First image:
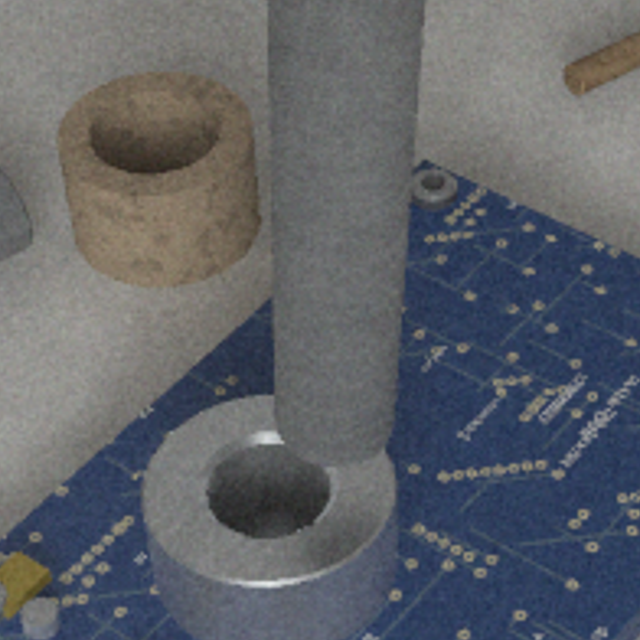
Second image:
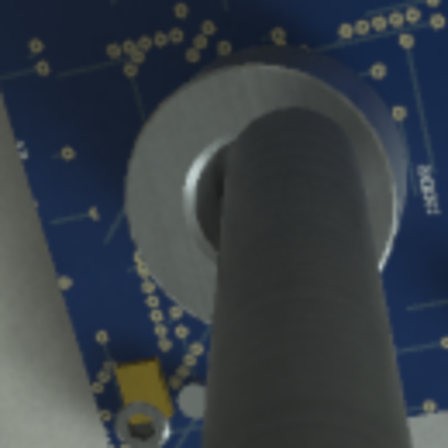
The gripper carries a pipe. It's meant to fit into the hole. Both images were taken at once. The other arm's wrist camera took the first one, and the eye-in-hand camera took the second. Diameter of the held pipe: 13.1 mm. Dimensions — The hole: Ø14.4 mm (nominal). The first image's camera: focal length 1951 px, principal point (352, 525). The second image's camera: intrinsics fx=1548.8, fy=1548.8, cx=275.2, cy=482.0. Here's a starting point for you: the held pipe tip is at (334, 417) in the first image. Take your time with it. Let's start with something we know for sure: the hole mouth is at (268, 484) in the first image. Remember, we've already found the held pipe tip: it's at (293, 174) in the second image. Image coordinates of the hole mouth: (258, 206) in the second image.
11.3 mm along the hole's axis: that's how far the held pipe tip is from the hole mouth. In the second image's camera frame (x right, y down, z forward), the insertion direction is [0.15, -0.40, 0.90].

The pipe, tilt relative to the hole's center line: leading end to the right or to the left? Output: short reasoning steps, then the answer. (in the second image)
Leading end at (293, 174)
50 mm back along its center line: (303, 382)
If it were straight, that would be at (187, 340)
The difference has a component of 113.9 px to the right
At about 14.44 px/mm, that's 113.9 / 14.44 = 7.9 mm
Its back end leans asin(7.9 / 50) = 9° that way, so its leading end points to the left
Final answer: left
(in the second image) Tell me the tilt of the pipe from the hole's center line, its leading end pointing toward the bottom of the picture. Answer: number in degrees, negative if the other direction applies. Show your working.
Leading end at (293, 174)
50 mm back along its center line: (303, 382)
If it were straight, that would be at (187, 340)
The difference has a component of 39.7 px toward the bottom of the picture
At about 13.82 px/mm, that's 39.7 / 13.82 = 2.9 mm
Its back end leans asin(2.9 / 50) = 3° that way, so its leading end points toward the top of the picture
Final answer: -3
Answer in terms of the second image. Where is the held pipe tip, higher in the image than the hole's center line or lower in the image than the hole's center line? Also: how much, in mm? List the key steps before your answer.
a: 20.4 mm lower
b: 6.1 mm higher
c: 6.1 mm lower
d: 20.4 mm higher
Leading end at (293, 174), hole at (258, 206)
Gap along the axis ≈ 11.3 mm
Pushed straight in, it lands at (308, 150)
Its miss has a component of 57.6 px toward the top of the picture
Scale that way ≈ 9.47 px/mm
Offset = 57.6 / 9.47 = 6.1 mm
Final answer: b
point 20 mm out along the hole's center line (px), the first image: (256, 360)
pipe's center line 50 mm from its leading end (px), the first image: (343, 98)
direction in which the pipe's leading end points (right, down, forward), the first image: [-0.02, 0.51, 0.86]
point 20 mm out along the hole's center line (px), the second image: (223, 257)
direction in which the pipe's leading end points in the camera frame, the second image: [0.00, -0.46, 0.89]
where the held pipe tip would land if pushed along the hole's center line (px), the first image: (338, 485)
